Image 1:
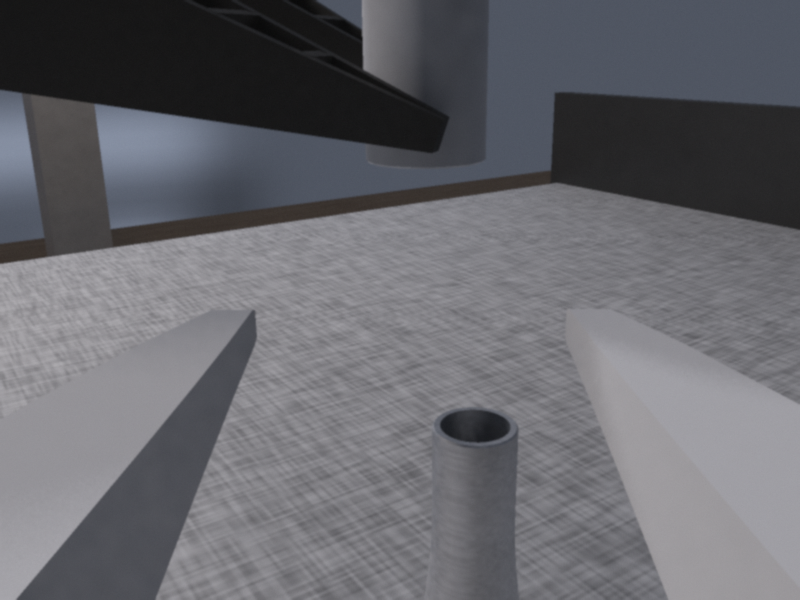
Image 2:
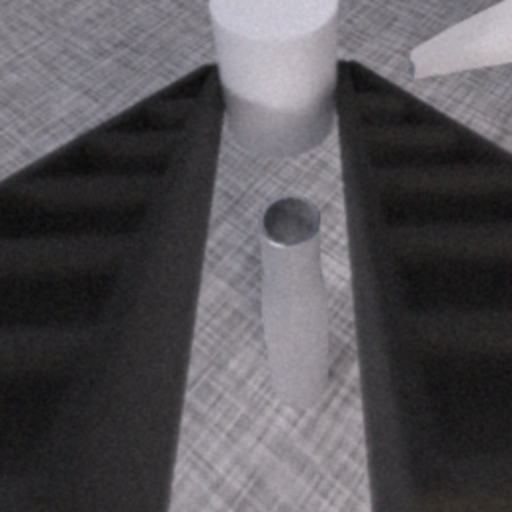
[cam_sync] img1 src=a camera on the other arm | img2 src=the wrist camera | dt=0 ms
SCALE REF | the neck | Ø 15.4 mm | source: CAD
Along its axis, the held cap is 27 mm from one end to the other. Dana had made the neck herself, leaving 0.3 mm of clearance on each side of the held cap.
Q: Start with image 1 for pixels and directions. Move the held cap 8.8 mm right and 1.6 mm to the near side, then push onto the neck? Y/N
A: Yes. It's already straight, so go ahead.
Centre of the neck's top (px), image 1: (475,425)
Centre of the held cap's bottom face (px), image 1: (425,160)
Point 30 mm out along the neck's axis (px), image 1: (478,263)
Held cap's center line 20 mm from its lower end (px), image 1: (425,30)
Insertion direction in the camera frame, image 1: [0.01, 0.95, 0.31]
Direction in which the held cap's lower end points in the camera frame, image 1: [0.01, 0.95, 0.31]
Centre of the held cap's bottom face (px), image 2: (281,116)
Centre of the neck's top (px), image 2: (289,219)
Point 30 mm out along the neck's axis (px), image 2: (283,139)
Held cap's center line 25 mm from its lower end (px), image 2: (274,7)
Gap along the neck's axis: 47.0 mm
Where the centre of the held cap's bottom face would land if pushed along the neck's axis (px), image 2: (291,251)
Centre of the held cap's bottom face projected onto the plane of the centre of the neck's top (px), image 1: (426,420)
